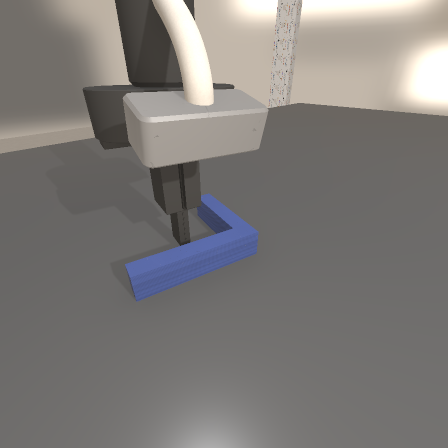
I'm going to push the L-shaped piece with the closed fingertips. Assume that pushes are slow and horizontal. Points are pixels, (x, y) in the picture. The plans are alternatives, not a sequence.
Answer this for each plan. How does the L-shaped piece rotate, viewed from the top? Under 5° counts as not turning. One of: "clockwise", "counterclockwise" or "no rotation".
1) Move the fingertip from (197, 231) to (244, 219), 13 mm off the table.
clockwise
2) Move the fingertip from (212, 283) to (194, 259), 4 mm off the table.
clockwise
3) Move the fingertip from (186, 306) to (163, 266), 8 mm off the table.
clockwise
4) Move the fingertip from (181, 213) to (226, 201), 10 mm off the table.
clockwise
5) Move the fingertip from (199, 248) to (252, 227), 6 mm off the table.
no rotation
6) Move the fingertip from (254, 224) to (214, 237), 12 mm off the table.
no rotation
